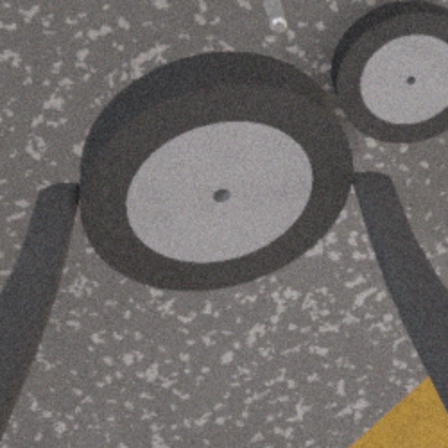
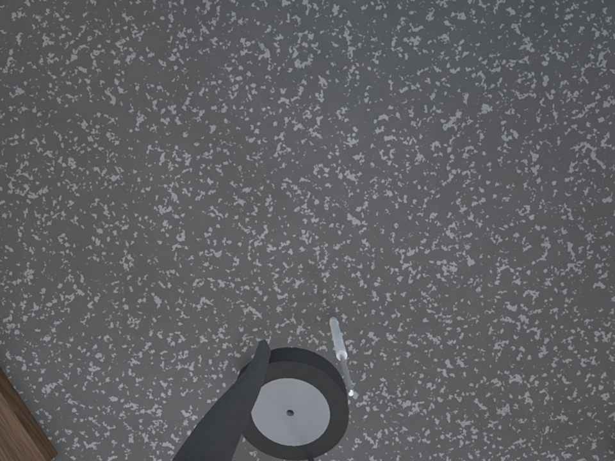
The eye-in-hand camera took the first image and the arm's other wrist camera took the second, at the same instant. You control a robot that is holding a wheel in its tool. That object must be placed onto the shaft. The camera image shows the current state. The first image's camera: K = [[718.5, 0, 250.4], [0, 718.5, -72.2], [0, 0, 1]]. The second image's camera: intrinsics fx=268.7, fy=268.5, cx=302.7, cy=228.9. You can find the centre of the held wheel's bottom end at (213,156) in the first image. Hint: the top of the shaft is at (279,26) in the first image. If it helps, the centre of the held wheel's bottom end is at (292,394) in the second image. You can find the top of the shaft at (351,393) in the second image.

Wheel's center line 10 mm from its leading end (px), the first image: (221,192)
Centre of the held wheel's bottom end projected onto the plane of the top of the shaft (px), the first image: (211,139)

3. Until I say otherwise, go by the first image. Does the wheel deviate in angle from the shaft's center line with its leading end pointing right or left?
Left

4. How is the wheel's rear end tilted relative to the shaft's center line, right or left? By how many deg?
Right, 5.3°

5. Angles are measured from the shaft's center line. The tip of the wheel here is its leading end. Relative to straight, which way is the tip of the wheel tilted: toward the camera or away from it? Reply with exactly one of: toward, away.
toward

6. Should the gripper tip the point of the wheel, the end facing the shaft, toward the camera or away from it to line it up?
Away from it
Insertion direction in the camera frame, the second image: [0.02, -0.06, 1.00]
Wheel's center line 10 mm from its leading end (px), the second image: (290,411)
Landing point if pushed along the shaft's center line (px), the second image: (293,387)

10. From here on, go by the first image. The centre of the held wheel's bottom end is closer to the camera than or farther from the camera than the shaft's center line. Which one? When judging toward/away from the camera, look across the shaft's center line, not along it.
Farther

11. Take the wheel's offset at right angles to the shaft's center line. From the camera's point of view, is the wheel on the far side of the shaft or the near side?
The far side
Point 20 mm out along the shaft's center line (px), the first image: (294,79)
